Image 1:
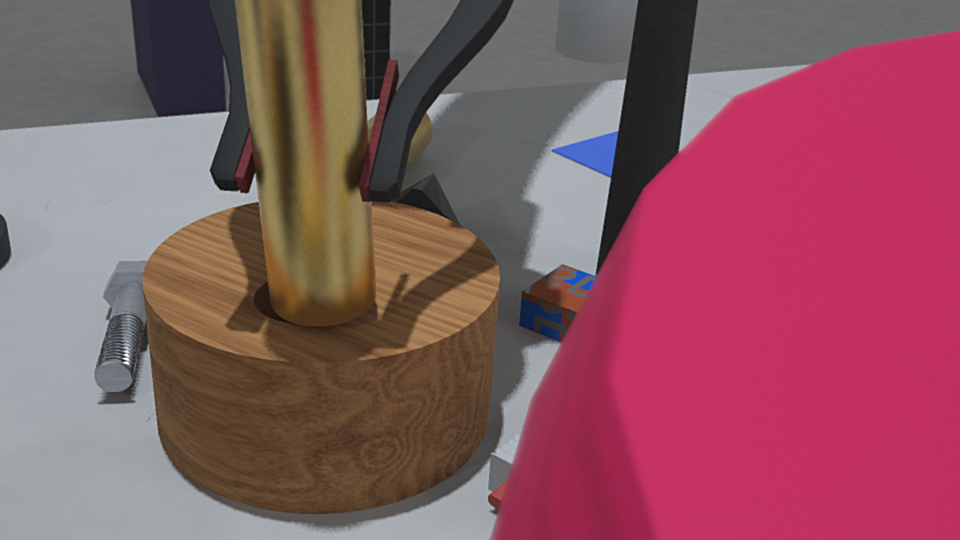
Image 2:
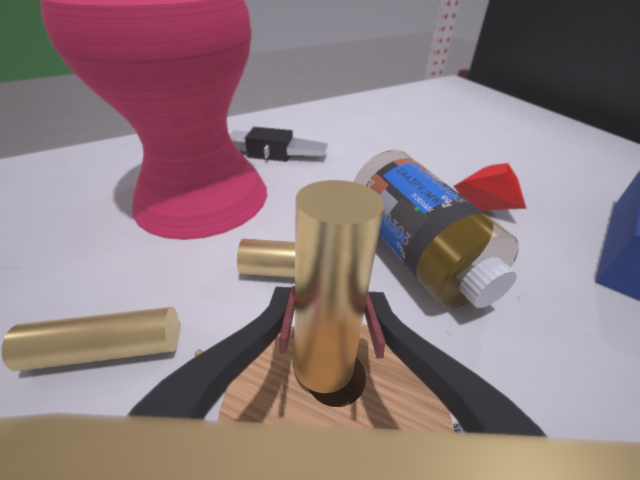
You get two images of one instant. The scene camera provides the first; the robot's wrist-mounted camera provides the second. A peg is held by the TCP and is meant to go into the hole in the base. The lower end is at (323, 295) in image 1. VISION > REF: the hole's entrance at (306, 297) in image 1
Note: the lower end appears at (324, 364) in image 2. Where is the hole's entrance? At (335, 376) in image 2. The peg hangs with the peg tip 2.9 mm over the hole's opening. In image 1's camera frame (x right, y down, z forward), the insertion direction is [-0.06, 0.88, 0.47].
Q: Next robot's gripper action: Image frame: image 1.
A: Tilt the peg's top 3° right and 5° to the far side, pivoting on its lower end. Move the peg 3.9 mm left and 4.5 mm to the far side. Then push it straight in.
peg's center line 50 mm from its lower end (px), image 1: (306, 95)
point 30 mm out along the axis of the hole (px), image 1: (304, 180)
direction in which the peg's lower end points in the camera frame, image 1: [-0.01, 0.84, 0.55]
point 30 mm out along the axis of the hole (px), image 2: (339, 335)
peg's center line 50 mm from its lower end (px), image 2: (332, 273)
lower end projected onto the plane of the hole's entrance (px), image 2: (323, 368)
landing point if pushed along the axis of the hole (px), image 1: (323, 306)
